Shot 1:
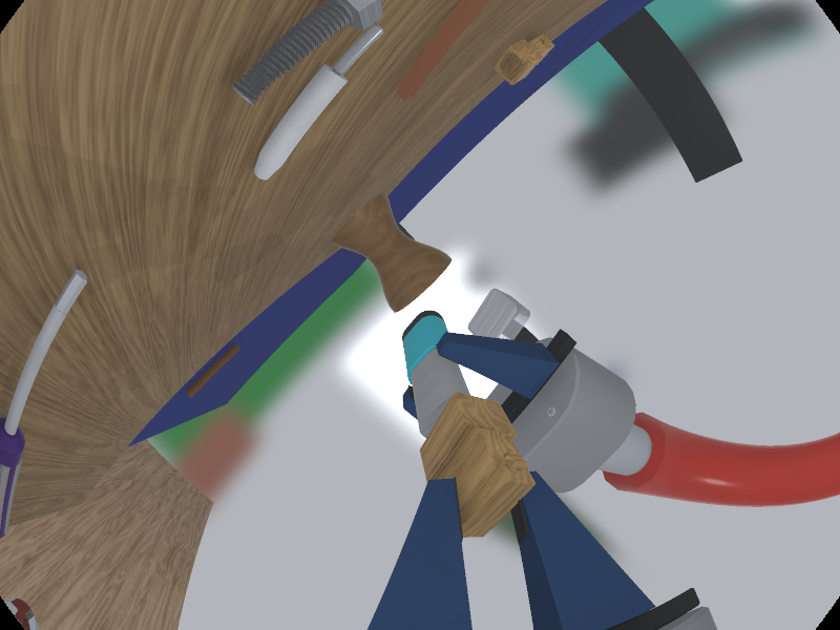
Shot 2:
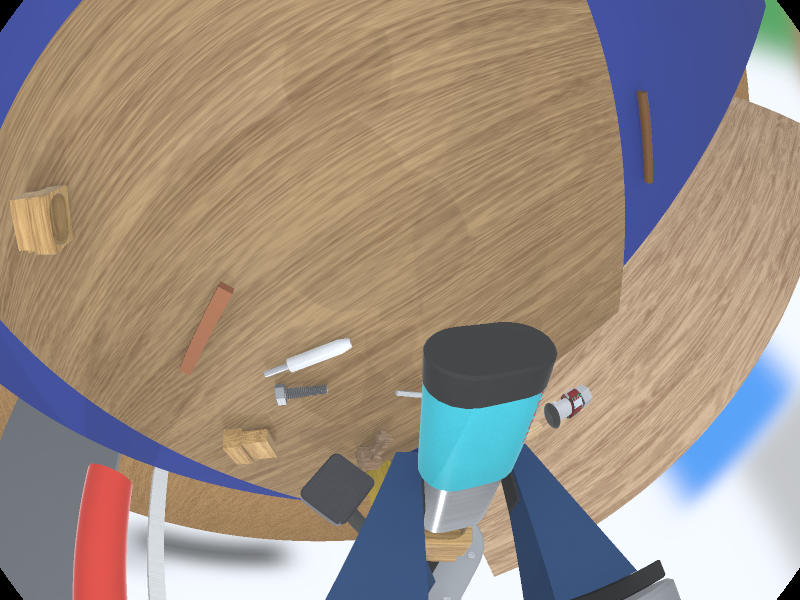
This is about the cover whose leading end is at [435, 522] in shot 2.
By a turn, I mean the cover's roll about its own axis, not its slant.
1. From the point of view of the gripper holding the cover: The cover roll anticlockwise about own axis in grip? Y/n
No
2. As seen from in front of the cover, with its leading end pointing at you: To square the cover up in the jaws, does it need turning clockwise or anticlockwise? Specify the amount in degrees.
Clockwise, 24°
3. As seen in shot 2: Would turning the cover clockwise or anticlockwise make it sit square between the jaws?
Clockwise
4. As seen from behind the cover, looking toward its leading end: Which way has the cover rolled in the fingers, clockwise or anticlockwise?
Clockwise
